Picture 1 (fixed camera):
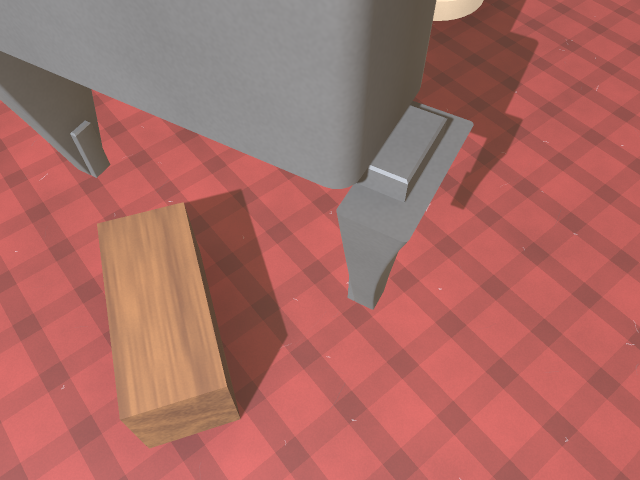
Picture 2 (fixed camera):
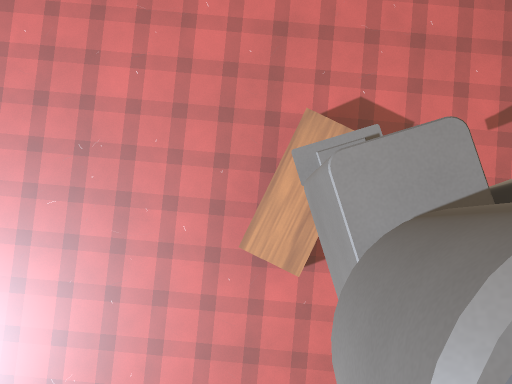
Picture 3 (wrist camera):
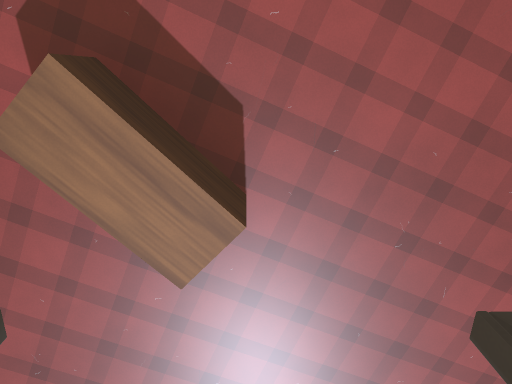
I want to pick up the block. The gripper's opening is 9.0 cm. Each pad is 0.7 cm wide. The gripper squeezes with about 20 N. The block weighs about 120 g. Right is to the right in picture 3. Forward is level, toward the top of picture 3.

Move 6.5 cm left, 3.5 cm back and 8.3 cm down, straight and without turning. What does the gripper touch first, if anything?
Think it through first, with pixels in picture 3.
Path of the gripper's tip: [242, 323] to [96, 266]
Height above the table: 13.4 cm to 5.1 cm
Nothing is in the way.
Answer: Nothing

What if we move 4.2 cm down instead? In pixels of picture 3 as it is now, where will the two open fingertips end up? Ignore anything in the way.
[93, 230] and [391, 233]

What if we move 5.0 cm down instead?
[103, 219] and [381, 222]

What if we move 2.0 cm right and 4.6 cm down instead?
[164, 224] and [450, 227]

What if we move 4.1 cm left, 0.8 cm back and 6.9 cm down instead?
[13, 219] and [254, 222]
